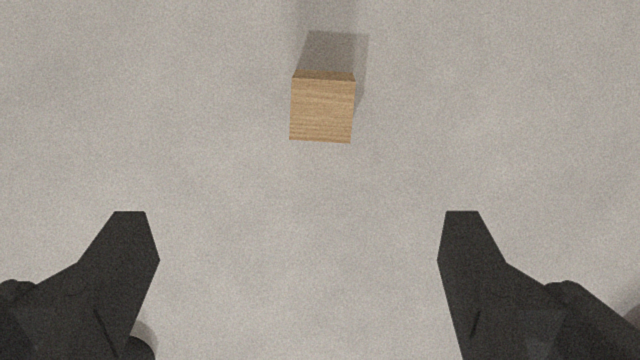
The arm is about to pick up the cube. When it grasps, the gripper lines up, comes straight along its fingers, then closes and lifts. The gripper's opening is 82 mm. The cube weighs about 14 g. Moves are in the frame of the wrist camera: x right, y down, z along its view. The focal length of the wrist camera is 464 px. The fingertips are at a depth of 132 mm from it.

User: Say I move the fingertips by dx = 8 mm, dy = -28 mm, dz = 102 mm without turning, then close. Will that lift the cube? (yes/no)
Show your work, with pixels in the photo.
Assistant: Open fingertips: [240, 157] and [403, 156]
Their height above the table: 11 mm
Way in: clear.
Between the pads: nothing. They close 3 mm to the side of it.
Answer: no
